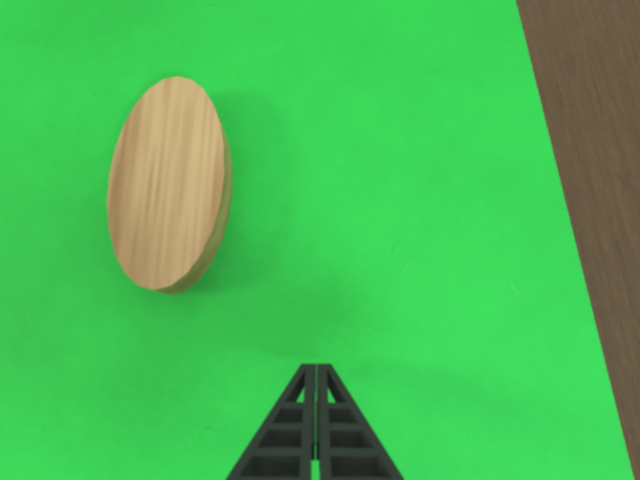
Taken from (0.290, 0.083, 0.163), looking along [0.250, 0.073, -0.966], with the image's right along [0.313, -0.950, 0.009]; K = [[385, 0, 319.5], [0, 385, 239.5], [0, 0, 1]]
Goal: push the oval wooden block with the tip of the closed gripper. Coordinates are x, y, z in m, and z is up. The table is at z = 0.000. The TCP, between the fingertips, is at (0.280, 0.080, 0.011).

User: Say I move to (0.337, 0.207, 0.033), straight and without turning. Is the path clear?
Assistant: Yes.

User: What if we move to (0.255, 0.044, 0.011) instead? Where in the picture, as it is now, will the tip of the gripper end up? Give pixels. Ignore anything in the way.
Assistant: (390, 476)
